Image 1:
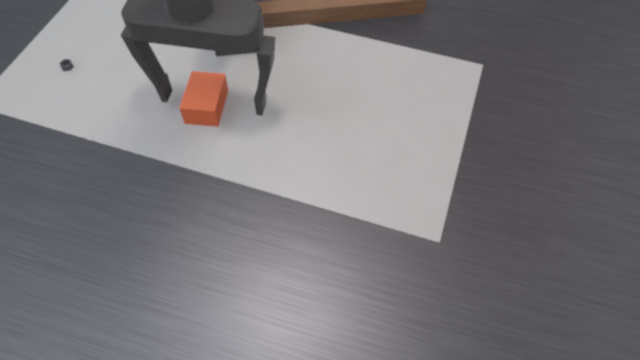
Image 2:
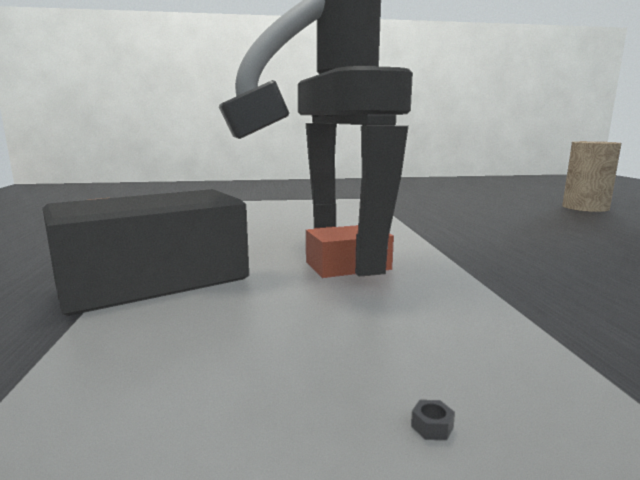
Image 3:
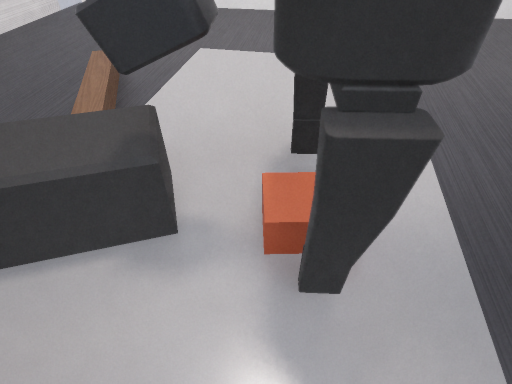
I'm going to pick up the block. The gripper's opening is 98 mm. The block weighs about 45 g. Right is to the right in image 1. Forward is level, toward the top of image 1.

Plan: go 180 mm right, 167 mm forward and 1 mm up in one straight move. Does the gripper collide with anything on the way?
Yes.
